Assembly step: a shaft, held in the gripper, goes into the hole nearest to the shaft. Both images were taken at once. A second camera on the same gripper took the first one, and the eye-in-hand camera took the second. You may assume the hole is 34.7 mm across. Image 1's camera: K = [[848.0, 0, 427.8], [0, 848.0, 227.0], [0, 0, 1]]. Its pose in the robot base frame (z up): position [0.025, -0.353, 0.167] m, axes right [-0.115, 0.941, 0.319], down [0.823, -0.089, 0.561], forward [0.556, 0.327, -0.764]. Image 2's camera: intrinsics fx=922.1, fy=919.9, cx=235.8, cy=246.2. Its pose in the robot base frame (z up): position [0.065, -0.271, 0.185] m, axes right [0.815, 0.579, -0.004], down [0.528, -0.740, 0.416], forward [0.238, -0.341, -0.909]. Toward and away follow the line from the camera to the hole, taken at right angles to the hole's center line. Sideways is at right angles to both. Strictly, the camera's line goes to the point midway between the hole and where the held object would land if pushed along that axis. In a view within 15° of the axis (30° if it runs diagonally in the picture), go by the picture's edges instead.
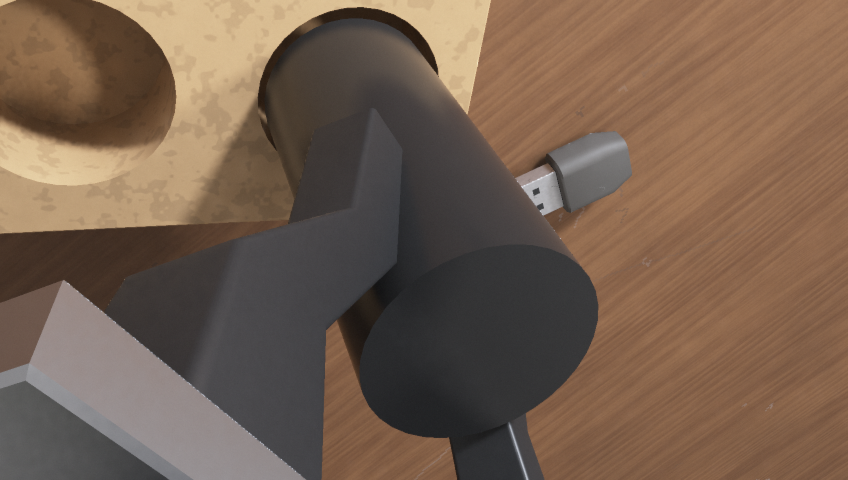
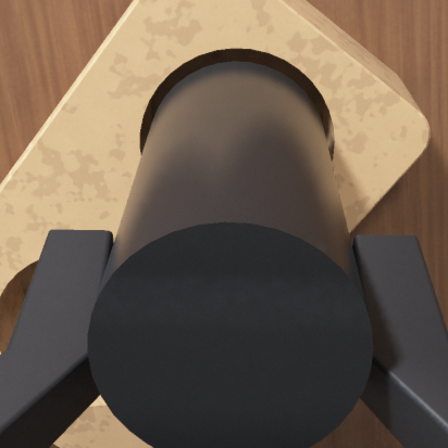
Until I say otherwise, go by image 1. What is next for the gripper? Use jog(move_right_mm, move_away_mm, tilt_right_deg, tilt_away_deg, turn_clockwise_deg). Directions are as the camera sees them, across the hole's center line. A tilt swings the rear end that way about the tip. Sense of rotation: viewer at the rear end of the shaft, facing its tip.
jog(0.5, 0.0, 0, 0, 0)

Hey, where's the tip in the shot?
(349, 99)

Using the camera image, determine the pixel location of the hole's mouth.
(351, 97)

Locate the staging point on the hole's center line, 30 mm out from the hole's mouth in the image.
(398, 180)

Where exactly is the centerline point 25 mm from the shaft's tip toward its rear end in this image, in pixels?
(385, 167)

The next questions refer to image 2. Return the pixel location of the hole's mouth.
(237, 145)

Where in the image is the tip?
(237, 148)

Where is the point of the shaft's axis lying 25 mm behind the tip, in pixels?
(235, 201)

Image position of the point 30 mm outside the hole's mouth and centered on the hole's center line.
(236, 208)

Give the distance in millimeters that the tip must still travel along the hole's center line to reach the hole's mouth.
0 mm

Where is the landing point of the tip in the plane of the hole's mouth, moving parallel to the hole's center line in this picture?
(237, 148)

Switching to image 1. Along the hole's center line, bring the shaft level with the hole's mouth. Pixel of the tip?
(348, 98)
